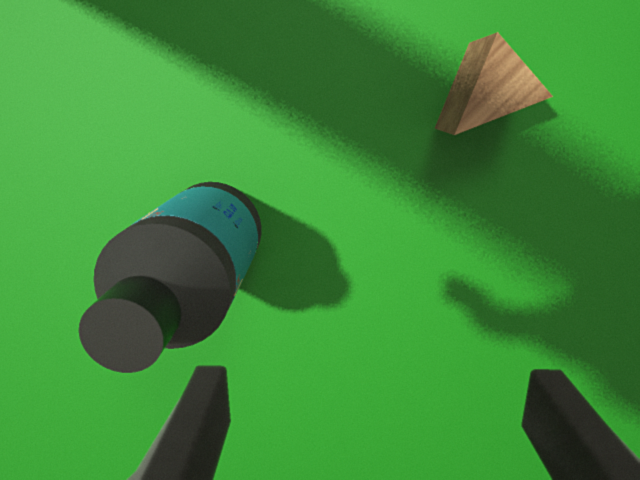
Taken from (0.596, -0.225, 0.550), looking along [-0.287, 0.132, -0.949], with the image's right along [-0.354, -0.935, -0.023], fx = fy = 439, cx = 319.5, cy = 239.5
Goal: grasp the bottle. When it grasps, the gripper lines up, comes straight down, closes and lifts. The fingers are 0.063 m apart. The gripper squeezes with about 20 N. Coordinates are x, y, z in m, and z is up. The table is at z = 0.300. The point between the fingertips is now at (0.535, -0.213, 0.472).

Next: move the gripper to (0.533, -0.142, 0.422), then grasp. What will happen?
It slips out of the fingers as they lift.

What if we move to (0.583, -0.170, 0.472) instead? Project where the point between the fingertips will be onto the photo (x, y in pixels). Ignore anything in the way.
(85, 263)

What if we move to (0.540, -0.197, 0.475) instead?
(293, 409)

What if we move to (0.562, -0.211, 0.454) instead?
(322, 259)

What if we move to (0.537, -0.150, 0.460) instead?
(134, 426)

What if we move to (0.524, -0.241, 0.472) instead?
(517, 399)

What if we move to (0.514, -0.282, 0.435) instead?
(616, 300)

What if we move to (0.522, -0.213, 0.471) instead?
(394, 440)
